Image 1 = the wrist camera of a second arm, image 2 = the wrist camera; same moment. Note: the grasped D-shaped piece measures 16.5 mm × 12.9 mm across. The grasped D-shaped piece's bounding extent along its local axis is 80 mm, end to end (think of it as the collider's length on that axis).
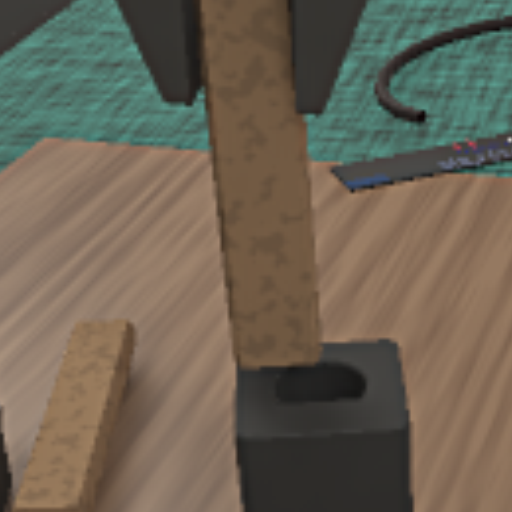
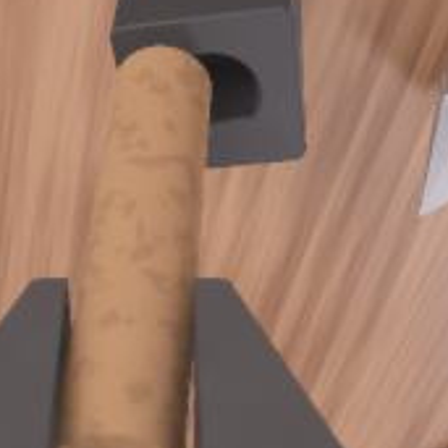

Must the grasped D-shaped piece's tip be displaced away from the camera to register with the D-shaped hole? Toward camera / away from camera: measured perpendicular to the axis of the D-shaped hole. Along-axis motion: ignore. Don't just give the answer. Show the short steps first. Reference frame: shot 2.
Shot 2: tip at (162, 88), D-shaped hole at (211, 97)
Shot 1: tip at (277, 351), D-shaped hole at (319, 385)
Let g be the gap along the axis, d the offset away from shot 2's camera, and s the offset to the right in shot 2
s ≈ -8.5 mm
In shot 2 it looks -1.1 mm out along the axis: 0.54 g + 0.84 d + 0.03 s = -1.1
In shot 1 it looks 6.7 mm out along the axis: 0.85 g - 0.52 d - 0.13 s = 6.7
Solving: g = 4.3 mm, d = -3.8 mm
=> yes

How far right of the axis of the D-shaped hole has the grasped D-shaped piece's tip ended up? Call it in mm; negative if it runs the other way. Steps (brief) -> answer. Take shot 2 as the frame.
Tip at (162, 88), D-shaped hole at (211, 97)
Gap along the axis ≈ 4.3 mm
Pushed straight in, it lands at (164, 74)
Its miss has a component of 48.8 px left
Scale that way ≈ 5.73 px/mm
Offset = 48.8 / 5.73 = 8.5 mm
=> -8.5

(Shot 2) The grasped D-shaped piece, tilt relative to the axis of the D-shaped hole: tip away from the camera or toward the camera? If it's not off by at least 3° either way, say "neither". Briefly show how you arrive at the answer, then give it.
If it were straight, the grasped D-shaped piece would be seen about 33° from end-on
It's seen about 35° from end-on
Its back end leans 35 - 33 = 2° away from the camera, so its tip points toward the camera
=> neither
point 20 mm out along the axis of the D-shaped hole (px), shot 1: (313, 289)
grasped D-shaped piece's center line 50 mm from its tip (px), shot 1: (254, 99)
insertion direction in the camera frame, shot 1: [0.05, 0.86, 0.51]
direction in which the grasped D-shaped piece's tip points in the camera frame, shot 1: [0.06, 0.83, 0.55]
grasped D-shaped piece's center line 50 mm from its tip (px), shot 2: (137, 298)
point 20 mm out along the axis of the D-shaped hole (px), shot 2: (206, 165)
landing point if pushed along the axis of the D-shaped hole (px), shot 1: (279, 371)
